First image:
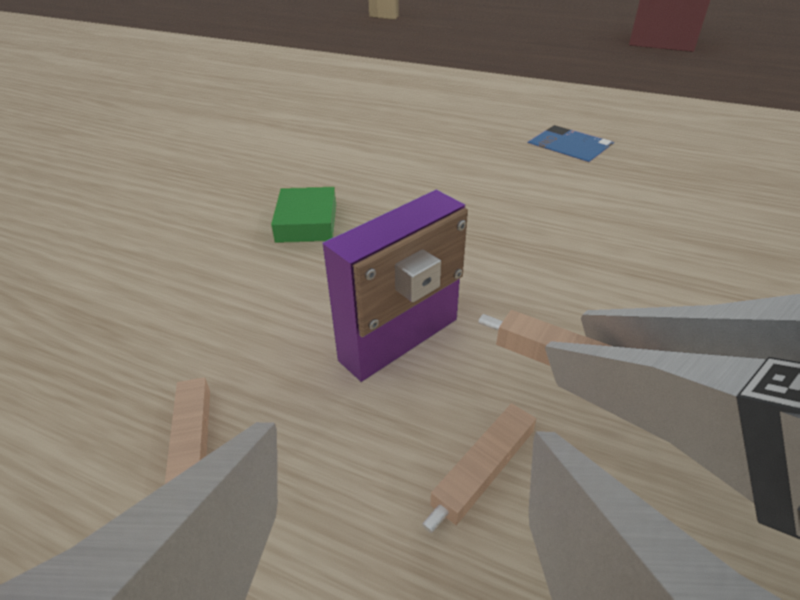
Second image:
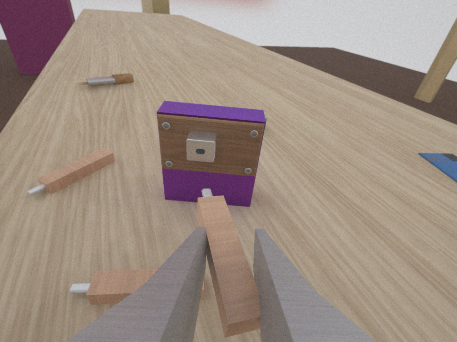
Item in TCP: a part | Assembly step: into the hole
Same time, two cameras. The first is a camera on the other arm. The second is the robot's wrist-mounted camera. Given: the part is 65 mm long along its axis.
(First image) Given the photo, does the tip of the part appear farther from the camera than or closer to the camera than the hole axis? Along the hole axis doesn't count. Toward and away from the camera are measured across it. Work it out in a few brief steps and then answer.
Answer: The first image: leading end at (481, 318), hole at (426, 281)
The second image: leading end at (206, 190), hole at (200, 151)
Let g be the gap along the axis, d the offset away from the first image's camera, and s the offset downward in the first image
s ≈ 0.3 mm
In the first image it looks 26.4 mm out along the axis: 0.83 g + 0.56 d = 26.4
In the second image it looks 7.7 mm across the axis (right is positive): 0.79 d - 0.61 s = 7.7
Solving: g = 25.1 mm, d = 10.0 mm
Answer: Farther

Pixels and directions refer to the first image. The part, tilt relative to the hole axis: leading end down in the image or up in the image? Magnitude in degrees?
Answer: 13 deg down

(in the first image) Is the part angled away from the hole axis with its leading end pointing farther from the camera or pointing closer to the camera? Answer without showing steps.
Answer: Closer

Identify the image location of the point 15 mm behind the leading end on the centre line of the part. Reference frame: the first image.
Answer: (515, 331)

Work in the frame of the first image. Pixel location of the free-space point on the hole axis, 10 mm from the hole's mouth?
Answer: (443, 293)

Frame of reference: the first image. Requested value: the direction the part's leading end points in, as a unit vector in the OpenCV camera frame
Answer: [-0.85, -0.33, 0.40]

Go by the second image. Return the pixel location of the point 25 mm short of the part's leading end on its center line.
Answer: (216, 227)

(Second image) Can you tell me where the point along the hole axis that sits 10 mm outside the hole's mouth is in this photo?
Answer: (198, 160)

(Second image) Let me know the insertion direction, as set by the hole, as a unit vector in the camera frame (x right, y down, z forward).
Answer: [0.04, -0.58, 0.81]

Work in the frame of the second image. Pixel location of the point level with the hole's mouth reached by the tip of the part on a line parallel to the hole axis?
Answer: (210, 163)

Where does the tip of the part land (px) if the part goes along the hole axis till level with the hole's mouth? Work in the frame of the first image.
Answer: (437, 289)
